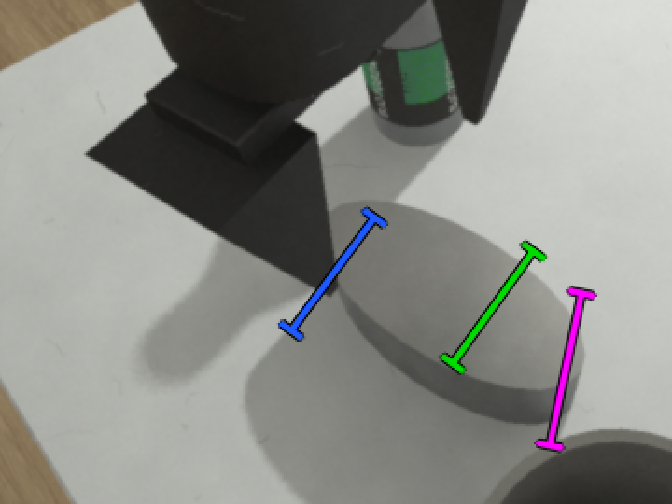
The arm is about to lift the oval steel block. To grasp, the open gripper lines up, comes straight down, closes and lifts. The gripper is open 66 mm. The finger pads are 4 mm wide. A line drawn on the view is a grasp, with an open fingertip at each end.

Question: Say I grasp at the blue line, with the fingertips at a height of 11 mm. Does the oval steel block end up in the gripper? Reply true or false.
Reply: false
